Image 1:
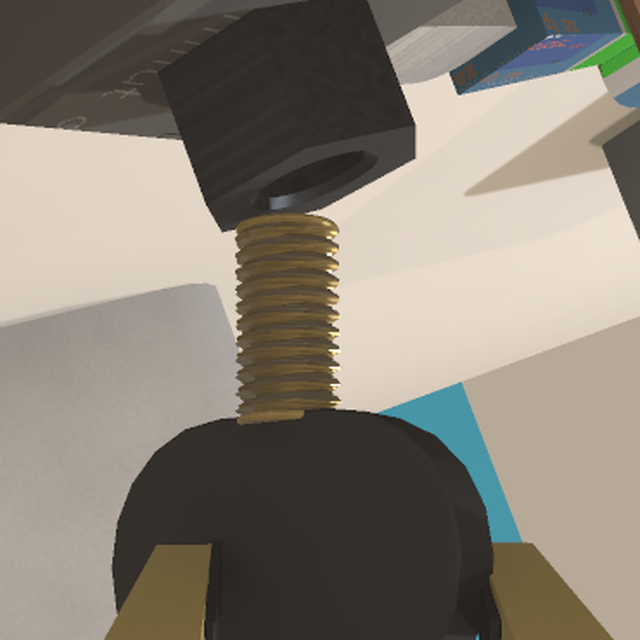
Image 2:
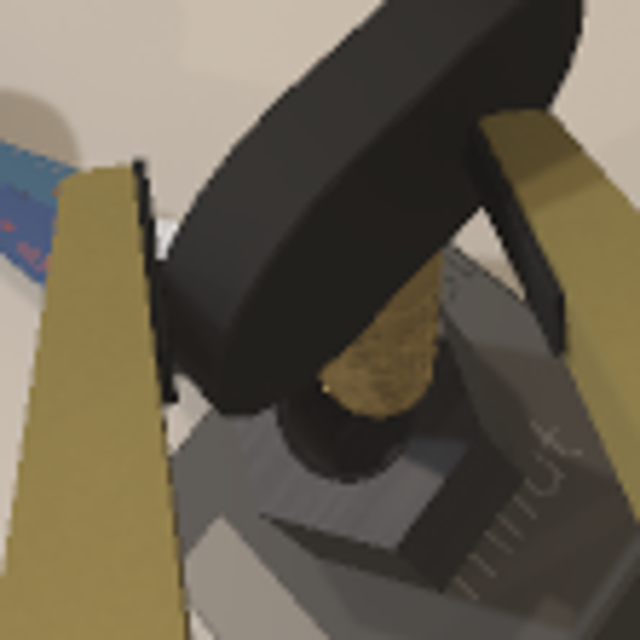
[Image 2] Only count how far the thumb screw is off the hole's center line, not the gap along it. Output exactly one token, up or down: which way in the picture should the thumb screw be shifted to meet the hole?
down
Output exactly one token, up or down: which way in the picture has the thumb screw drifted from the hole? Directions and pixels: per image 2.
up
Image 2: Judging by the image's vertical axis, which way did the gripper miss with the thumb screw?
Up
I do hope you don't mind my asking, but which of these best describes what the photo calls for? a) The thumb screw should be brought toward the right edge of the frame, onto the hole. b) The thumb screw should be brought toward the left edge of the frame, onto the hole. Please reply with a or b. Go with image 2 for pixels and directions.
b
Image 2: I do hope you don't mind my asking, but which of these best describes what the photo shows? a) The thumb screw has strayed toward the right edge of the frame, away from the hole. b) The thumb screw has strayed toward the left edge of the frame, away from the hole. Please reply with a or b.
a
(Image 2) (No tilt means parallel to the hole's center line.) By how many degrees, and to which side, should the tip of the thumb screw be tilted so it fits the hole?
19.5° to the right
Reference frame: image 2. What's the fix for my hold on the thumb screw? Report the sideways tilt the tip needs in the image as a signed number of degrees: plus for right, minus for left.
19.5°
